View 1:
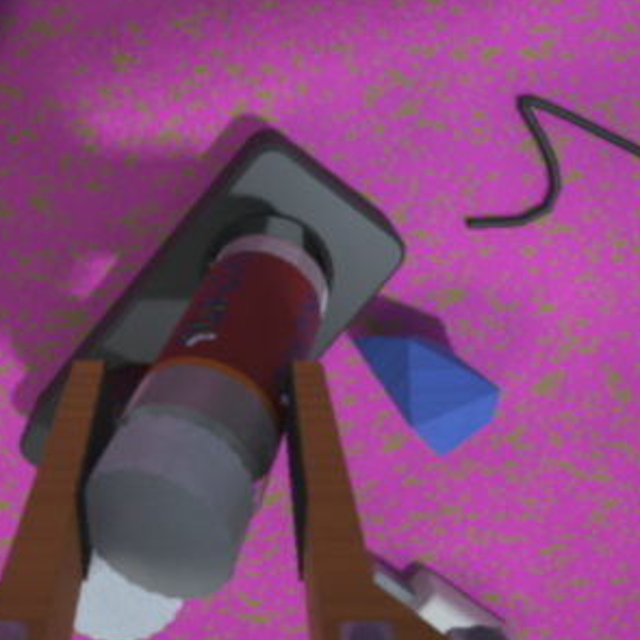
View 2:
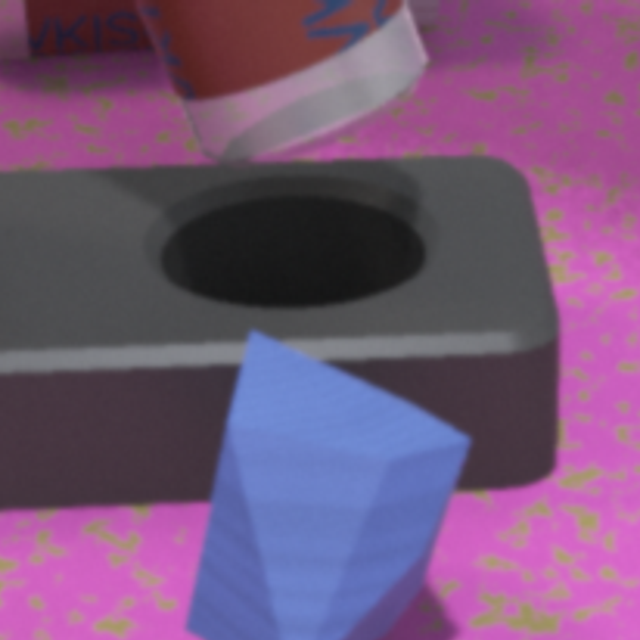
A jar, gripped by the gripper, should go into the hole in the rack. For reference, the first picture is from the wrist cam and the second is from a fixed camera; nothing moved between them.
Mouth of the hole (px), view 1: [266, 276]
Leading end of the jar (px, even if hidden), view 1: [271, 282]
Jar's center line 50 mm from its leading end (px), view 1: [206, 422]
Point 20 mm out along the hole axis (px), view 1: [271, 309]
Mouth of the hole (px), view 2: [292, 239]
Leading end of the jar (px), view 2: [318, 118]
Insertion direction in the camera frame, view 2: [0.00, 0.78, 0.63]
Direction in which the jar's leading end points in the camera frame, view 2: [0.35, 0.80, 0.49]
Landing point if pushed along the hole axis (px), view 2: [323, 227]
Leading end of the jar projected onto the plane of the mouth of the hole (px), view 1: [267, 260]

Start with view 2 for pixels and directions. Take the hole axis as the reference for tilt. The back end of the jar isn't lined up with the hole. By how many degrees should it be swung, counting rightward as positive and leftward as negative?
+20°

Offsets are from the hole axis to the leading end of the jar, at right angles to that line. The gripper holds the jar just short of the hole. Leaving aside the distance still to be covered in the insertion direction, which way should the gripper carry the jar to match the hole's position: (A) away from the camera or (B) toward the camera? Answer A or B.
B

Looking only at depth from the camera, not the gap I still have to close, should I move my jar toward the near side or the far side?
Toward the near side.

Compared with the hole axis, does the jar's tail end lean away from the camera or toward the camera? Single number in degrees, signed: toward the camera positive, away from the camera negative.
-8

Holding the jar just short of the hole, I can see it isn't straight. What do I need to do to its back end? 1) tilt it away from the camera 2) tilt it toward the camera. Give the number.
2

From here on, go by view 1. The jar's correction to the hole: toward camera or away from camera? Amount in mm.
Away from camera, 4.7 mm.
